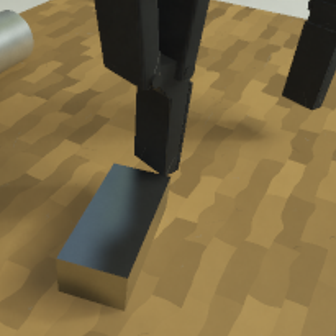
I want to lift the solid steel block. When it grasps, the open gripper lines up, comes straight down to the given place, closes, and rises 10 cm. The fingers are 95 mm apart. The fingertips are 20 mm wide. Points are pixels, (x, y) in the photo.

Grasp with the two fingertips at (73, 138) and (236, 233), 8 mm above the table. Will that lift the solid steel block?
No.
